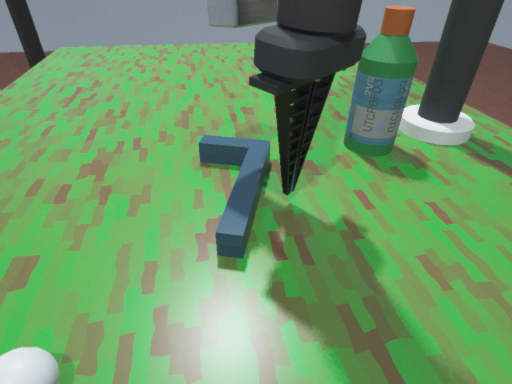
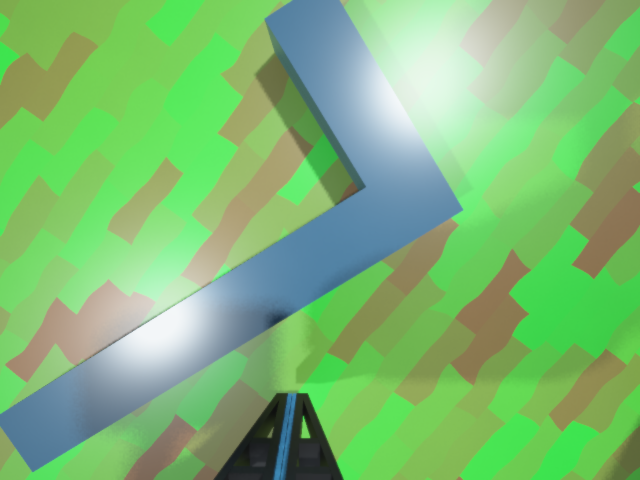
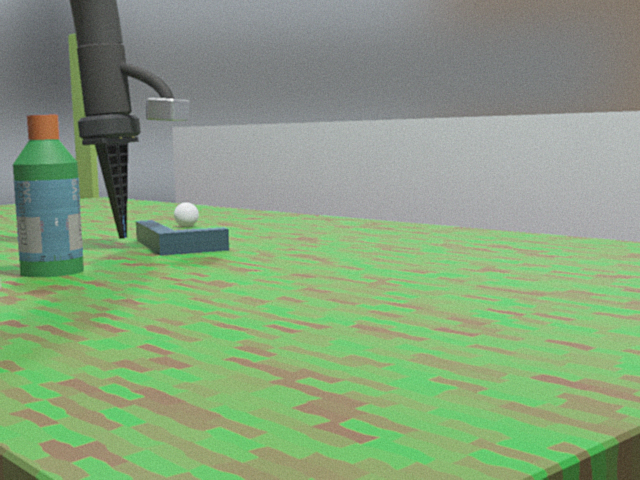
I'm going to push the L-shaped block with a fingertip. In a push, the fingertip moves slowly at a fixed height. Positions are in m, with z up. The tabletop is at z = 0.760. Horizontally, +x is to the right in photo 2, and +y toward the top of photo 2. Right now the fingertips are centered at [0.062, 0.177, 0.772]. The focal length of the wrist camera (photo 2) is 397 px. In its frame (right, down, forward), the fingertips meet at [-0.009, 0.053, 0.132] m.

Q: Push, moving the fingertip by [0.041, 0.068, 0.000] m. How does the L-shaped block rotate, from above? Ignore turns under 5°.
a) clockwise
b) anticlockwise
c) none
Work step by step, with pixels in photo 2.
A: The push goes from [292, 400] to [420, 193].
In photo 2, it goes mostly up.
The center of mass is at [261, 252].
The push's line passes right of the center of mass.
Pushing up, right of the center of mass, turns it counterclockwise.
Answer: b

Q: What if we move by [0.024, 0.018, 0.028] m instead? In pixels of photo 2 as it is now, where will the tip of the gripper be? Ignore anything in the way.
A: [377, 385]
